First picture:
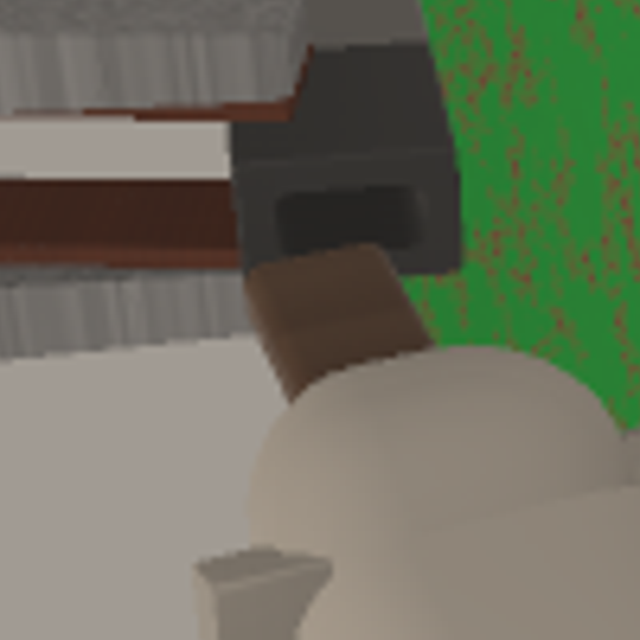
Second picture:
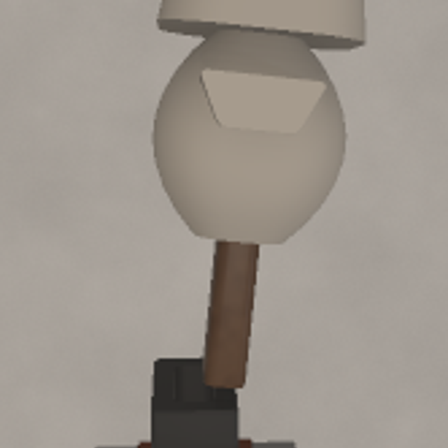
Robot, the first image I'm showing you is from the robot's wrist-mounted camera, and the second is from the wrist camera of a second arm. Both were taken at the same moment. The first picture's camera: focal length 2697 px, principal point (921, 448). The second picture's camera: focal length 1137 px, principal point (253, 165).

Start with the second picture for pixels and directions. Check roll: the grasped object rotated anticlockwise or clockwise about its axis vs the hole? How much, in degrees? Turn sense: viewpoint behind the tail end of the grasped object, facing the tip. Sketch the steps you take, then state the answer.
Across its tip, its midline runs from (203, 376) to (242, 379)
Matched to the hole, that would run from (203, 376) to (242, 379)
So it's rolled about 0°
=> 0°
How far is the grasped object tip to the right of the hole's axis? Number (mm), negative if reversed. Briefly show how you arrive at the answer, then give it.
Tip at (222, 377), hole at (194, 382)
Gap along the axis ≈ 2.3 mm
Pushed straight in, it lands at (223, 392)
Its miss has a component of 28.8 px to the right
Scale that way ≈ 6.81 px/mm
Offset = 28.8 / 6.81 = 4.2 mm
=> +4.2
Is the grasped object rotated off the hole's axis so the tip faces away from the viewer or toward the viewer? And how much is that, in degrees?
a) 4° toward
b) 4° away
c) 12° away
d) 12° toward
d
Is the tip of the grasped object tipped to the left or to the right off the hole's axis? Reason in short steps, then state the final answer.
Tip at (222, 377)
50 mm back along its center line: (258, 31)
If it were straight, that would be at (219, 31)
The difference has a component of 41.7 px to the right
At about 7.2 px/mm, that's 41.7 / 7.2 = 5.8 mm
Its tail end leans asin(5.8 / 50) = 7° that way, so its tip points to the left
=> Left
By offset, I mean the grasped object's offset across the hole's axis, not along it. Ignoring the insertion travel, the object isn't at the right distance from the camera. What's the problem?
It's too close to the camera.
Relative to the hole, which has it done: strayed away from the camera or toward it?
toward
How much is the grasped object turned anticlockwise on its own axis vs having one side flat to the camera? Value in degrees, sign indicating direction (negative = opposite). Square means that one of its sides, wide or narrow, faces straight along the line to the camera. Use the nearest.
+4
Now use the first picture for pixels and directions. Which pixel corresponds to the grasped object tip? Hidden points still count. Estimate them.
(315, 280)
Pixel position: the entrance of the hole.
(350, 221)
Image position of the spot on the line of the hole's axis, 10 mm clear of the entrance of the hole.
(360, 279)
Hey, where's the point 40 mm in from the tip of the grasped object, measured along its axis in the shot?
(467, 580)
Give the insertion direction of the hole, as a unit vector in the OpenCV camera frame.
[-0.25, -0.54, 0.80]
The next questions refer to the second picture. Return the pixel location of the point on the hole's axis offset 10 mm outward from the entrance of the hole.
(193, 319)
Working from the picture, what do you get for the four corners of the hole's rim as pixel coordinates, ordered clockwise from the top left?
(173, 365), (214, 364), (216, 401), (172, 402)
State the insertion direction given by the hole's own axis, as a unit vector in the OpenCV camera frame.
[0.00, 0.97, 0.25]
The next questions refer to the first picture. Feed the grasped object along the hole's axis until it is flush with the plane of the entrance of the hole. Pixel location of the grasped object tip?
(313, 267)
